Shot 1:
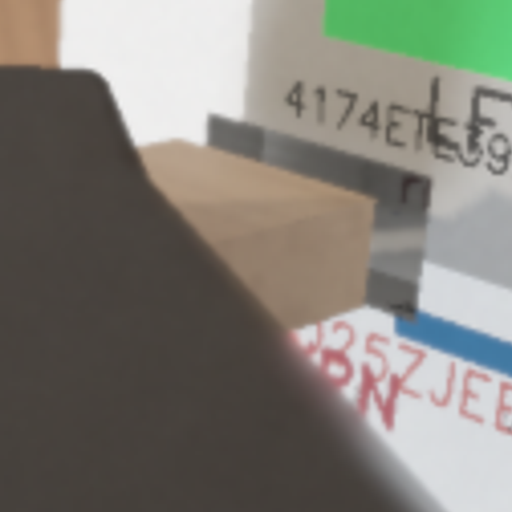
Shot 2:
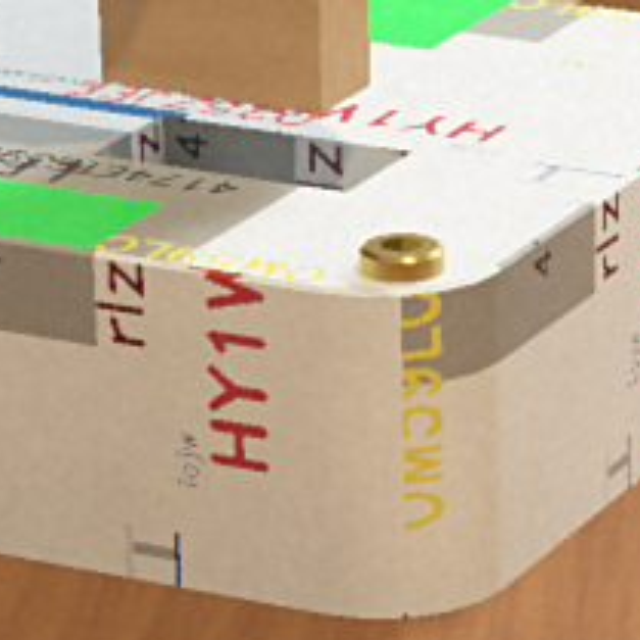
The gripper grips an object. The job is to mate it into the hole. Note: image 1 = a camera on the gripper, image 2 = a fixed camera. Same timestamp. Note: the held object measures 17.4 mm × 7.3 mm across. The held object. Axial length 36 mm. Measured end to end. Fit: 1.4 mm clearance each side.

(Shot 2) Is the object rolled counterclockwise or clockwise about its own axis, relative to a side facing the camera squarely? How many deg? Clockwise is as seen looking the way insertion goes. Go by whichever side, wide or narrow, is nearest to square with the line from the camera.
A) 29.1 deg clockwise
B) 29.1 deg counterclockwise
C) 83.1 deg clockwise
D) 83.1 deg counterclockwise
A
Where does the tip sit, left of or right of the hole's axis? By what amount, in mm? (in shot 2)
Left, 1.0 mm
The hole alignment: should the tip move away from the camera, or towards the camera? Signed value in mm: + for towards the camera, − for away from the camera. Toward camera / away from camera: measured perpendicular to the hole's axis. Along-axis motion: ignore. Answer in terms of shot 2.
-0.3
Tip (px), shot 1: [268, 219]
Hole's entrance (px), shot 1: [307, 213]
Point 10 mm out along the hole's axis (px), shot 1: [209, 239]
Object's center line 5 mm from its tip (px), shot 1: [218, 232]
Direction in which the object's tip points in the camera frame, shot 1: [0.76, -0.12, 0.64]
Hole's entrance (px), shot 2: [252, 153]
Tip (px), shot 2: [235, 84]
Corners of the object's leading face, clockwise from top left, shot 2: [101, 82], [153, 55], [370, 87], [321, 115]
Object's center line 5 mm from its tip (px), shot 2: [233, 15]
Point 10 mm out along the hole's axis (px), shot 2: [248, 15]
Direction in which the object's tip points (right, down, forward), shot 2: [-0.01, 0.91, 0.42]
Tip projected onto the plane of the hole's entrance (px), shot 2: [238, 154]
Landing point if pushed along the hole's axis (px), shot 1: [316, 206]
